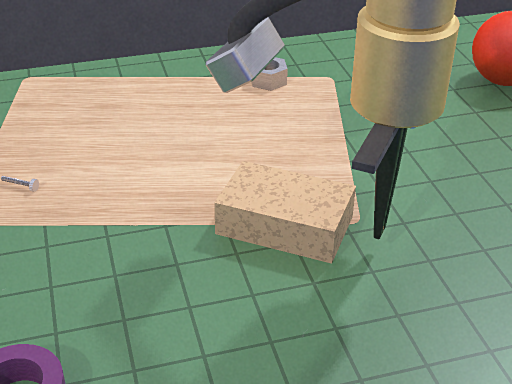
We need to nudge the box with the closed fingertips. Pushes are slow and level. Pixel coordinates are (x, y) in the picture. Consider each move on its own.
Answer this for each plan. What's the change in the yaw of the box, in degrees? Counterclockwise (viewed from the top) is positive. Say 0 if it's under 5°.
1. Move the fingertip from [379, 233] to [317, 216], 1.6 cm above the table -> 0
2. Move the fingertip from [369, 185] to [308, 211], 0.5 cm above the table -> -11
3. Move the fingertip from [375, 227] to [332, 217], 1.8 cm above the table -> 0
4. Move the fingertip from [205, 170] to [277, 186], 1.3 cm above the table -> -15
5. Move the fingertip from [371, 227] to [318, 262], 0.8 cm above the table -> -13
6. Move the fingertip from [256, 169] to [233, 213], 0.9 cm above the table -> 39
